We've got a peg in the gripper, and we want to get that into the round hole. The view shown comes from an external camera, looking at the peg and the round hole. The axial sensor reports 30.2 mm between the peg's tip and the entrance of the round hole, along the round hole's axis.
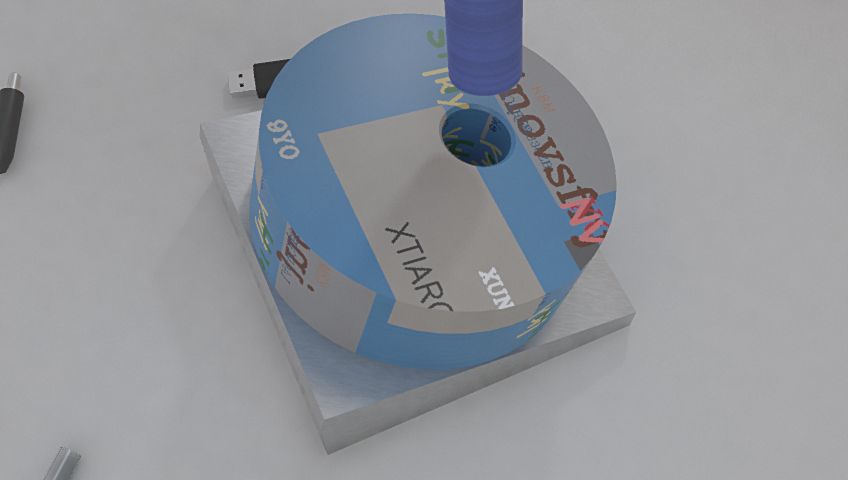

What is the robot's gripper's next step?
Swing the peg's back end 18° right and 4° closer to the camera, pivoting on its tip. Move the peg 6.0 mm right and 2.3 mm closer to the camera. Then guide it straight in.
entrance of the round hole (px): [477, 134]
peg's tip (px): [485, 71]
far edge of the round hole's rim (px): [487, 109]
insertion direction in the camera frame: [-0.21, 0.52, 0.83]
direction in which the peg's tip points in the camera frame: [0.06, 0.66, 0.75]
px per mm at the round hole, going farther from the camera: 2.0
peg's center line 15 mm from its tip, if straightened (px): [496, 42]
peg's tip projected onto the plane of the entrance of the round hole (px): [464, 124]
